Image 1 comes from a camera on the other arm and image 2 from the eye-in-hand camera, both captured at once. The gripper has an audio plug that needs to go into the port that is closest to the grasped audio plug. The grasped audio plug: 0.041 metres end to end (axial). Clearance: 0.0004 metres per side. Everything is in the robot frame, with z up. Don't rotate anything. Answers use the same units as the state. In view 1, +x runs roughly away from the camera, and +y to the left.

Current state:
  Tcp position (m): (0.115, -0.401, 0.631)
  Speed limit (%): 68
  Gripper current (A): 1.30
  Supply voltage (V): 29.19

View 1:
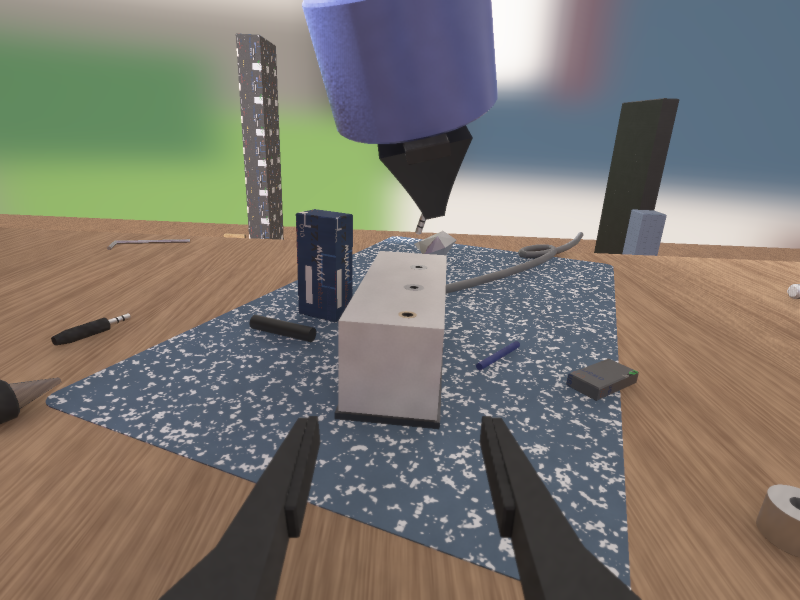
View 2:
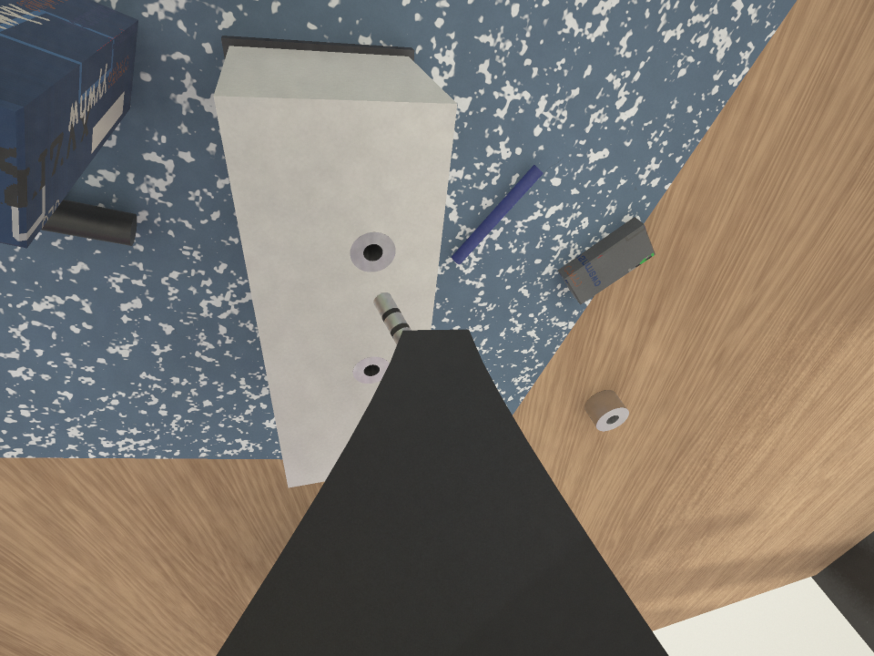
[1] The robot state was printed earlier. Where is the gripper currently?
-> (0.115, -0.401, 0.631)
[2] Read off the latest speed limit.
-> 68%
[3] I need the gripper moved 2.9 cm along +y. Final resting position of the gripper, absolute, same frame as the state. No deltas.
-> (0.115, -0.372, 0.631)
